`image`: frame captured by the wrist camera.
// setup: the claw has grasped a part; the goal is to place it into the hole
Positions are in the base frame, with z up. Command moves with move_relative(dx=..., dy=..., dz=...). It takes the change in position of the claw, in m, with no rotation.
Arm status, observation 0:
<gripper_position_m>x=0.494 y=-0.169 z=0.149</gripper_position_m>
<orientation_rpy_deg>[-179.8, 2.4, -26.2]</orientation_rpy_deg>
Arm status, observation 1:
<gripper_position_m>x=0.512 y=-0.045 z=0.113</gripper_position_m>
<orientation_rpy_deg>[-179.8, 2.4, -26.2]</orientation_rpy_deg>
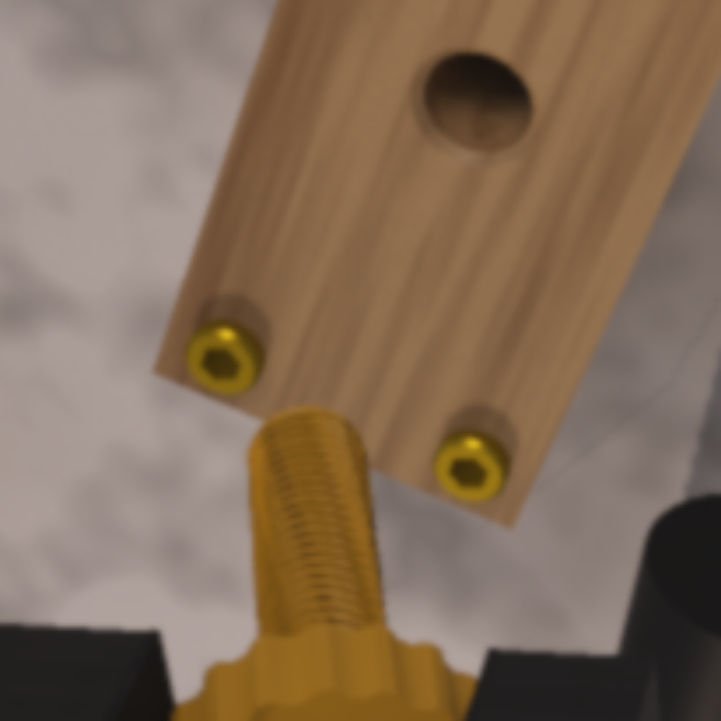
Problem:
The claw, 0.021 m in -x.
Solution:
move_relative(dx=-0.021, dy=0.000, dz=0.000)

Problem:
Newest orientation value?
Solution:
[-179.8, 2.4, -26.2]

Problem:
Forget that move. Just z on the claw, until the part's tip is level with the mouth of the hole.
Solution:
move_relative(dx=0.000, dy=0.000, dz=-0.045)

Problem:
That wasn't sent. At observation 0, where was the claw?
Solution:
x=0.494 y=-0.169 z=0.149
